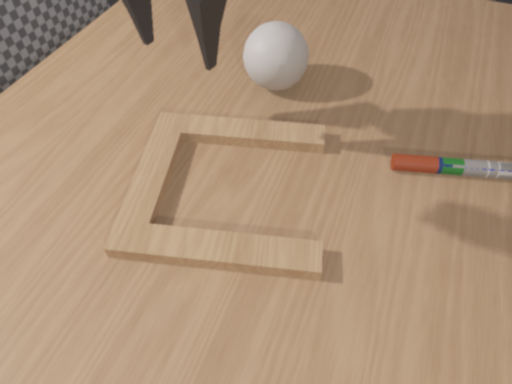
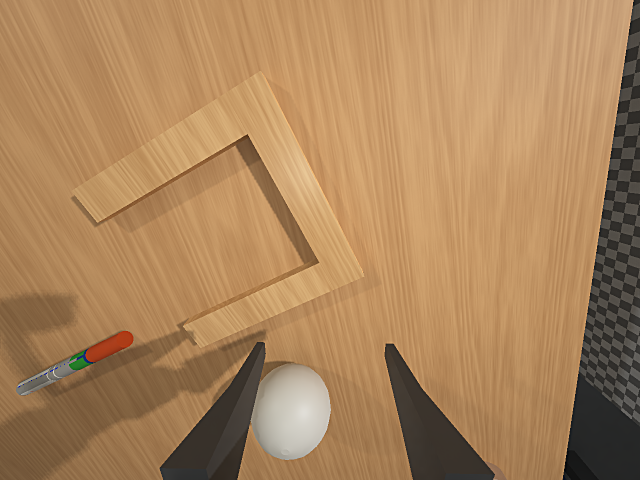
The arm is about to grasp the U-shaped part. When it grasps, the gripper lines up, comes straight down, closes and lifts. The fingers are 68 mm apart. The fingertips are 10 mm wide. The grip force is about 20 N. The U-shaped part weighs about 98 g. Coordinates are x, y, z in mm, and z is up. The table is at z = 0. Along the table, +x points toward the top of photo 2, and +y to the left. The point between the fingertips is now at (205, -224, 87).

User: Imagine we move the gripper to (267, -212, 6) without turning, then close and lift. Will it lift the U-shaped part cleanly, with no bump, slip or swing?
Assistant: No
